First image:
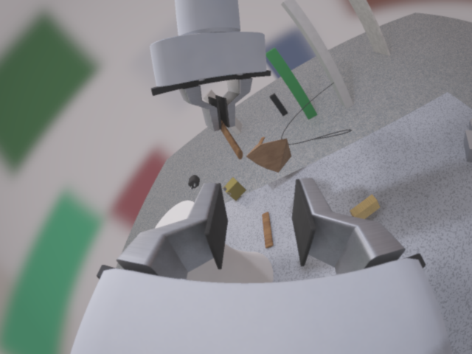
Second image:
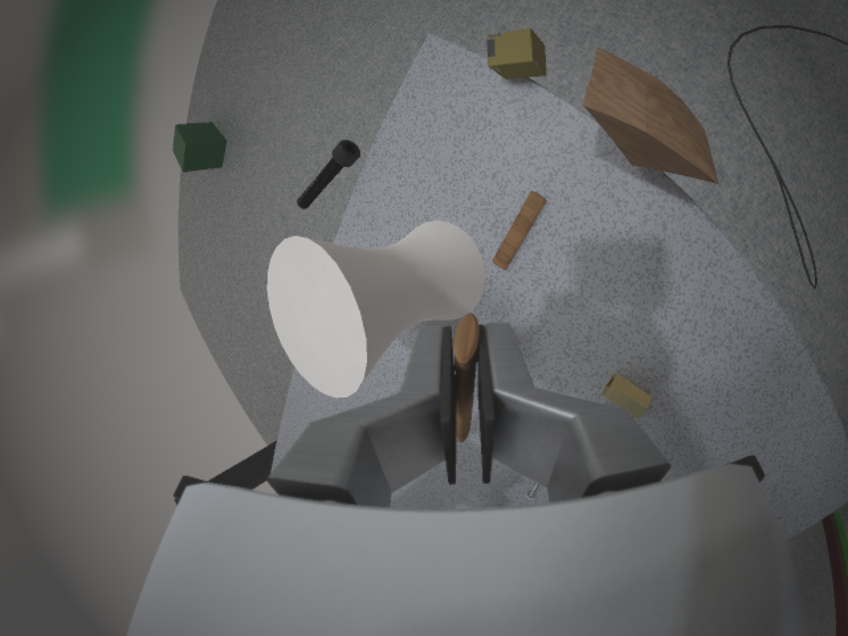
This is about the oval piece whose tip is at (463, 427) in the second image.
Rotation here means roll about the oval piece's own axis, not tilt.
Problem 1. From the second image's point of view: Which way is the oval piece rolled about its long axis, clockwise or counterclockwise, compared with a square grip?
Clockwise
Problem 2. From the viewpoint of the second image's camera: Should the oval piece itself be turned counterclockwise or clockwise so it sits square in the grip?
Counterclockwise
